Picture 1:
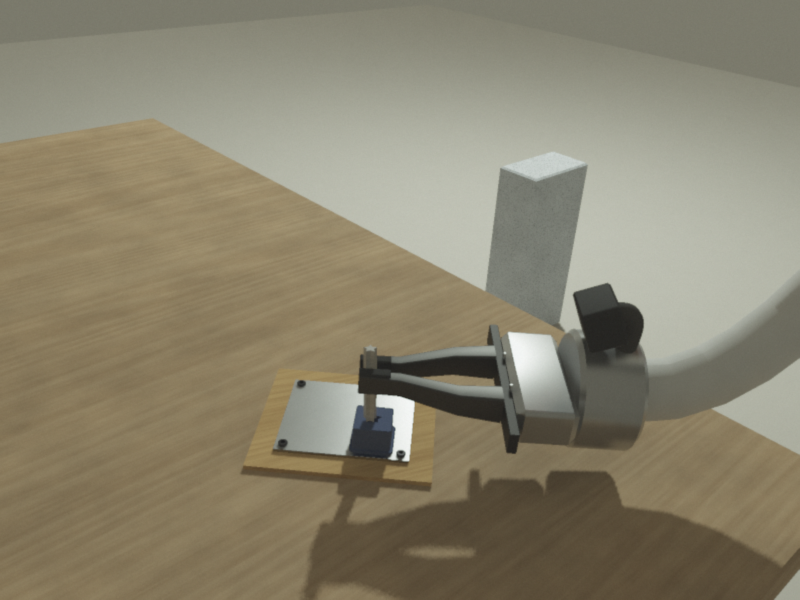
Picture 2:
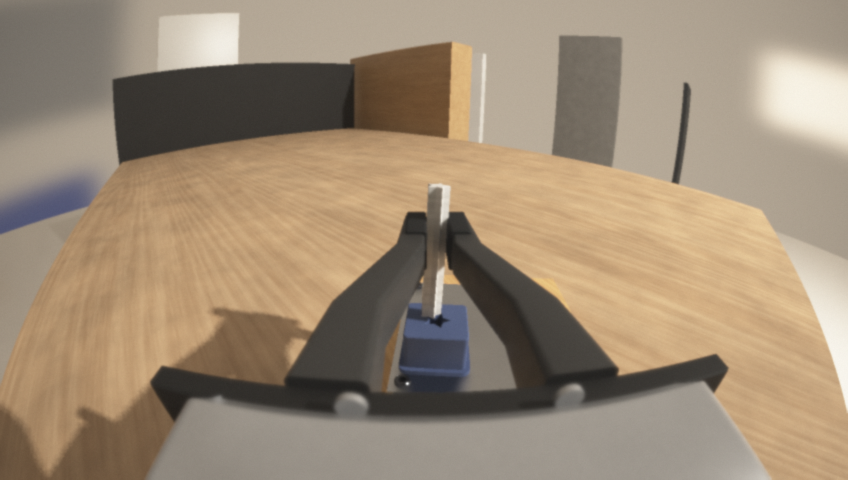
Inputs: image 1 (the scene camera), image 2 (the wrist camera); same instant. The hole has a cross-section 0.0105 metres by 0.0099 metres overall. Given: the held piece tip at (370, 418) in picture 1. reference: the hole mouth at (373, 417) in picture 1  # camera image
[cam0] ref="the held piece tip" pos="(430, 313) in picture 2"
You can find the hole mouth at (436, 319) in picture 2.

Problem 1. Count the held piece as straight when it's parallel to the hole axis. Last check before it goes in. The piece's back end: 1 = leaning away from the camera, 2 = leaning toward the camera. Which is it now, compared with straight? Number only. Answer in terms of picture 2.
1
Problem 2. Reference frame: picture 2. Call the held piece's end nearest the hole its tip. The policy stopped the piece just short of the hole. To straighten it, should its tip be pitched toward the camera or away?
Its tip should be pitched away from the camera.
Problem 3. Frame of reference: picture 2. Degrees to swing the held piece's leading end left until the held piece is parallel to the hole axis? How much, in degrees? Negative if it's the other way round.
-1.2
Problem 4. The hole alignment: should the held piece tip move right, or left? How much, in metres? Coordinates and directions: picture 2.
Right, 0.0029 m
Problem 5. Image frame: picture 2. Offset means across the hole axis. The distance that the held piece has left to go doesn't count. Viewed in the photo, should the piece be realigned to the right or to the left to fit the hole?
Right
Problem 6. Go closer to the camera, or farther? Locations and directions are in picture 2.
Closer.
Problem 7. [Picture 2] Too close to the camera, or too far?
Too far.
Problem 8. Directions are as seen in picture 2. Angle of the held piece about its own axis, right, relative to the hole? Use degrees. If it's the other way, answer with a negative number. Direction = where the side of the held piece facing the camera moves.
4.2
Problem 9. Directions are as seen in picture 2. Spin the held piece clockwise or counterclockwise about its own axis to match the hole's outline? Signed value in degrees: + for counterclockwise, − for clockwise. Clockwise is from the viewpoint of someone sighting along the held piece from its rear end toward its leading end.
-4.2
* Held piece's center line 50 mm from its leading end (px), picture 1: (370, 352)
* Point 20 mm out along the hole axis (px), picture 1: (374, 392)
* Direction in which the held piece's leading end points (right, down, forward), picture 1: [-0.02, 0.88, 0.47]
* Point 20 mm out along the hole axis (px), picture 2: (439, 277)
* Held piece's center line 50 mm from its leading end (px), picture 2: (437, 194)
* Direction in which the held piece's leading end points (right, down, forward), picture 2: [-0.05, 0.94, 0.34]
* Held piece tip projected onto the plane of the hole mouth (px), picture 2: (430, 316)
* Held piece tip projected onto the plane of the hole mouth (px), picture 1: (369, 420)
